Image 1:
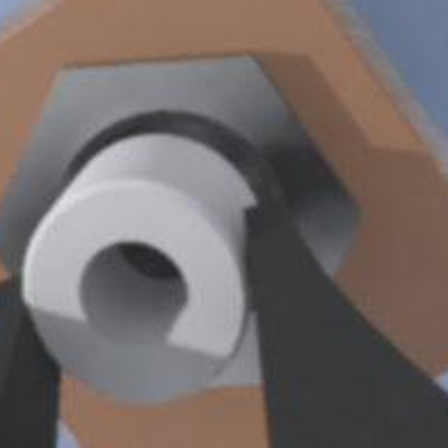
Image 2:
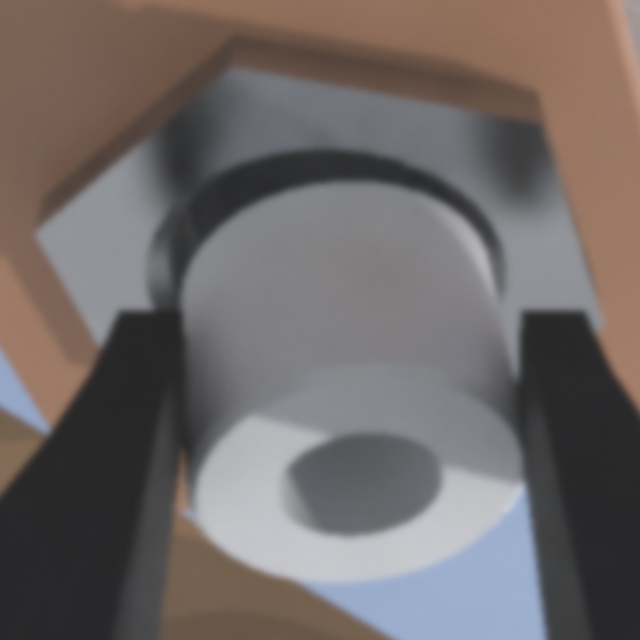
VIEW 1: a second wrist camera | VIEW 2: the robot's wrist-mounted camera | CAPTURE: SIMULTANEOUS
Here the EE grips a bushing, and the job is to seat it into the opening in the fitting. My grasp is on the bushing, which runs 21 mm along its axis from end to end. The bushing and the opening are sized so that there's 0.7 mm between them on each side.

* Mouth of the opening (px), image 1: (169, 226)
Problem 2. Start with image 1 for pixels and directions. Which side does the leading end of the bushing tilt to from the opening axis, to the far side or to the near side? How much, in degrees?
Near side, 2.7°
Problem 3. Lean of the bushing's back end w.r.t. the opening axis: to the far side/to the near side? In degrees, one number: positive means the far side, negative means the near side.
2.7
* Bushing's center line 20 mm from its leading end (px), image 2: (359, 477)
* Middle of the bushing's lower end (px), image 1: (162, 233)
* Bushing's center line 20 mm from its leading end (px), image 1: (134, 292)
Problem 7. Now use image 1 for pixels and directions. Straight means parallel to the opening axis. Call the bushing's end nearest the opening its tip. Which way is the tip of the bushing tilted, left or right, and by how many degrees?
Right, 5.2 degrees
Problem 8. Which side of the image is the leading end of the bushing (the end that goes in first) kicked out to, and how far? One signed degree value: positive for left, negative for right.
-5.2°
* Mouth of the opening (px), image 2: (326, 281)
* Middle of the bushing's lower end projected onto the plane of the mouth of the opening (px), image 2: (337, 280)
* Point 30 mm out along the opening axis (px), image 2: (321, 570)
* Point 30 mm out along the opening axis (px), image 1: (152, 314)
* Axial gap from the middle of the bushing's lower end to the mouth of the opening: 1.6 mm
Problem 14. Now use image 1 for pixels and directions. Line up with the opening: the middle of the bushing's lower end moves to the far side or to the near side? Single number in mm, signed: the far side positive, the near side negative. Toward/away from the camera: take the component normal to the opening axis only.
-0.7
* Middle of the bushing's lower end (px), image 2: (337, 293)
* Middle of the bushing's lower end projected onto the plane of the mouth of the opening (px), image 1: (163, 229)
